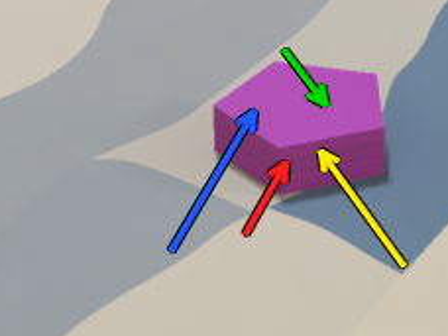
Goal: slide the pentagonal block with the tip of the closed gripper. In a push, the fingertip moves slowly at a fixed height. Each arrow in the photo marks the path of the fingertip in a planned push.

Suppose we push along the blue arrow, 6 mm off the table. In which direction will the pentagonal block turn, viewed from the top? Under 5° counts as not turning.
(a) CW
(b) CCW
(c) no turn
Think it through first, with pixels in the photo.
The push goes from (171, 249) to (253, 112).
In the photo, it goes mostly up.
The center of mass is at (305, 125).
The push's line passes left of the center of mass.
Pushing up, left of the center of mass, turns it clockwise.
Answer: a
